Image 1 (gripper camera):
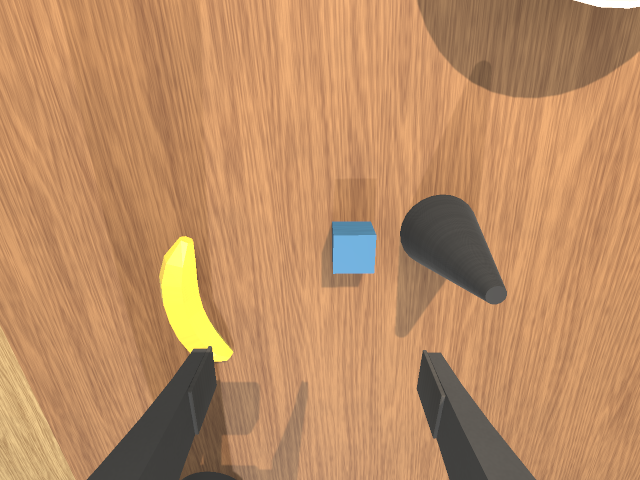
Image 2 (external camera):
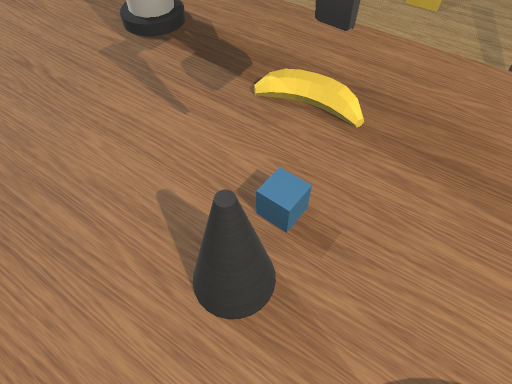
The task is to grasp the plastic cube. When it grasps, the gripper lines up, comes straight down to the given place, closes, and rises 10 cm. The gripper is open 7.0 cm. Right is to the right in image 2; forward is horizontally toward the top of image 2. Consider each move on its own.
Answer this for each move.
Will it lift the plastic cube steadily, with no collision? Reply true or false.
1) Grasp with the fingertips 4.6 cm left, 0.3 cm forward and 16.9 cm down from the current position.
true
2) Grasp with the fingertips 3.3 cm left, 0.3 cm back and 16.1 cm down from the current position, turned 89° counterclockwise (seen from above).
true
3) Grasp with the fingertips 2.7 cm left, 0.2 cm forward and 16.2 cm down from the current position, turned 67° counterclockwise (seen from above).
true
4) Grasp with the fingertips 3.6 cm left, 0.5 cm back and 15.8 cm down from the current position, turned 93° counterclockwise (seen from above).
true
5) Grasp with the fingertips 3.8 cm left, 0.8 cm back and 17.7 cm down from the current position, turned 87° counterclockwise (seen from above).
true
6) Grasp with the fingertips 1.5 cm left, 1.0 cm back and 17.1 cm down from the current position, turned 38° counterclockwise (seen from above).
false
